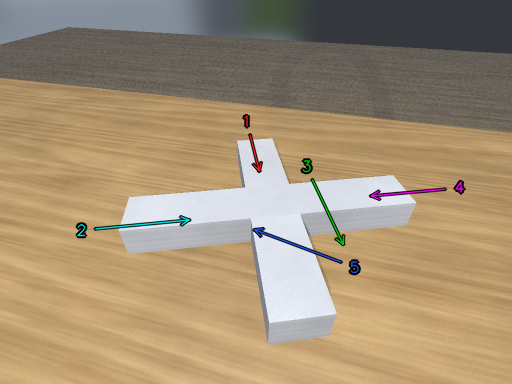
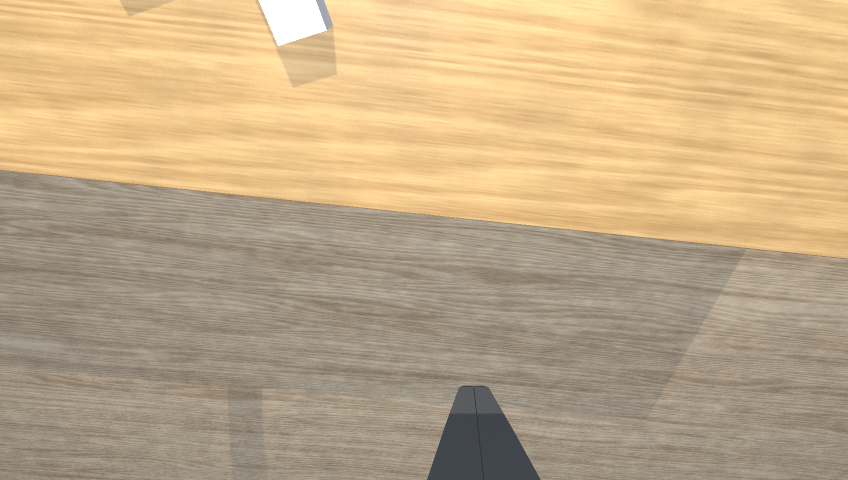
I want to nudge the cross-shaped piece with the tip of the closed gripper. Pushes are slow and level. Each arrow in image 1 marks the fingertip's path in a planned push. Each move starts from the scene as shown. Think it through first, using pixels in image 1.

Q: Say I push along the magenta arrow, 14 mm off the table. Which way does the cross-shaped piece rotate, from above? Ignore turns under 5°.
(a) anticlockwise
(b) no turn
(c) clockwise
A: Center of mass: (270, 211)
Path: (445, 189) to (371, 195)
The line of the push goes through the center of mass.
That leaves almost no lever to turn it.
Answer: b

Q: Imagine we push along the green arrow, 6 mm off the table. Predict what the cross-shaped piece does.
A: Center of mass: (270, 211)
Path: (312, 179) to (343, 244)
Looking along the push, its line passes 35 mm left of the center of mass.
Pushing on the left turns it clockwise.
Answer: It slides, and turns clockwise by about 30° (seen from above).
